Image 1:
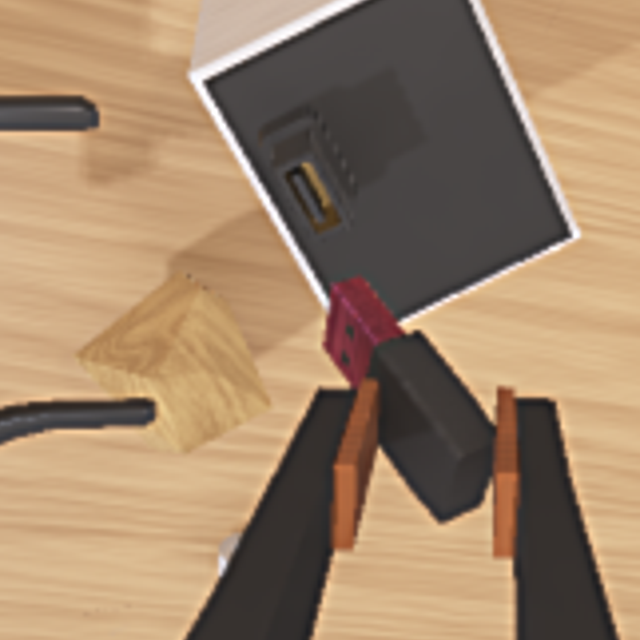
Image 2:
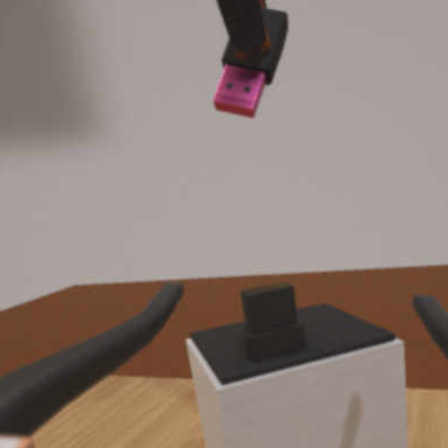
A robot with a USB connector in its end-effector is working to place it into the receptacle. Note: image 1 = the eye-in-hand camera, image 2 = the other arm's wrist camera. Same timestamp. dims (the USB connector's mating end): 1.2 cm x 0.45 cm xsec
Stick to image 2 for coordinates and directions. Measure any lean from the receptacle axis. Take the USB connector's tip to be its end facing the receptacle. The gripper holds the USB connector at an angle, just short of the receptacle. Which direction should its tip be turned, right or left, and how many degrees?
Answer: Right, 24.9 degrees
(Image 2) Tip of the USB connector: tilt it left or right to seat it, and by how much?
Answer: Right by 24.9°
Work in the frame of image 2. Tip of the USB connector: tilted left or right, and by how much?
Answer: Left by 24.9°
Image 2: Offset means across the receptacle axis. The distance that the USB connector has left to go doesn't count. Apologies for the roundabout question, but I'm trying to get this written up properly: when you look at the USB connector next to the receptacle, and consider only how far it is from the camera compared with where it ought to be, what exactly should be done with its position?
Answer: Move it closer to the camera
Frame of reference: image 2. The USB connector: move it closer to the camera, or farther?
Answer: Closer
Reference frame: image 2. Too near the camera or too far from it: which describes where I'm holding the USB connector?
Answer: Too far from it.
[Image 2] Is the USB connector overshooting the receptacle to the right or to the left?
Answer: left
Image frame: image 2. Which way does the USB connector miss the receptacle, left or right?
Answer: left
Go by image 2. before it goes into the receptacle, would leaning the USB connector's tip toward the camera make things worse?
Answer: yes
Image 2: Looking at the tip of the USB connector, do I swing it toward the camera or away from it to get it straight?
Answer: Away
